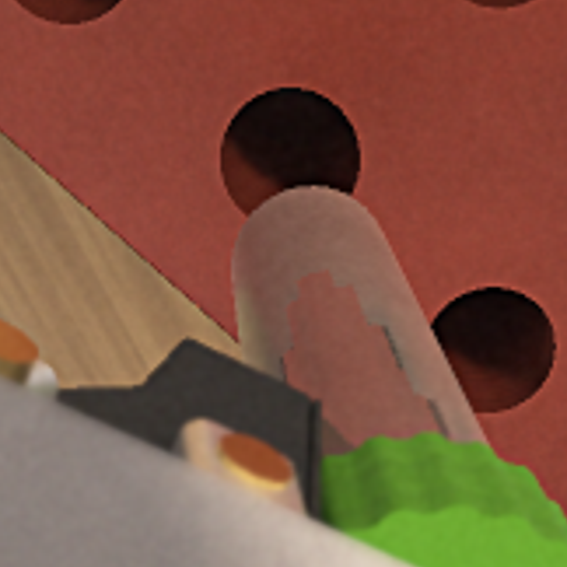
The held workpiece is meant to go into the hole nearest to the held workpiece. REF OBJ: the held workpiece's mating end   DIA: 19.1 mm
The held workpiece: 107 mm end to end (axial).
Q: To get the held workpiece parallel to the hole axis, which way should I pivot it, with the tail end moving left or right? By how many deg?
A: 5° left
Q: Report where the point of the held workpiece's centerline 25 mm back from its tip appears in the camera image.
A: (326, 323)
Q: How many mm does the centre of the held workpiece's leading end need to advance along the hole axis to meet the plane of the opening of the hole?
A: Unclear from nearly end-on: roughly 35 to 61 mm. A look from the side would help.
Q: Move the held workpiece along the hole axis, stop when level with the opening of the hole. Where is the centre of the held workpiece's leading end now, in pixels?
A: (314, 168)
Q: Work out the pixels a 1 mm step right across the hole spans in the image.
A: 7.0
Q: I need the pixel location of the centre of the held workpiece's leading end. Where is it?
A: (309, 266)
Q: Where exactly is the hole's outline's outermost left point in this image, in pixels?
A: (220, 156)
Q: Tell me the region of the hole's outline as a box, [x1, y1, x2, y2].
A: [220, 87, 360, 231]
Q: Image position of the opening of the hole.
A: (290, 161)
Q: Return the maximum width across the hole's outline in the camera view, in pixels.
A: 144
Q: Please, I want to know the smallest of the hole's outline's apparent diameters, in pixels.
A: 140
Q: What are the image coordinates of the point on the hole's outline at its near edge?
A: (294, 87)
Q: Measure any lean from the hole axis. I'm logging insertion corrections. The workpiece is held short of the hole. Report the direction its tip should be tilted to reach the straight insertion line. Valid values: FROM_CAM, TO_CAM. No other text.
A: TO_CAM
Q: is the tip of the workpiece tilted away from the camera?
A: yes
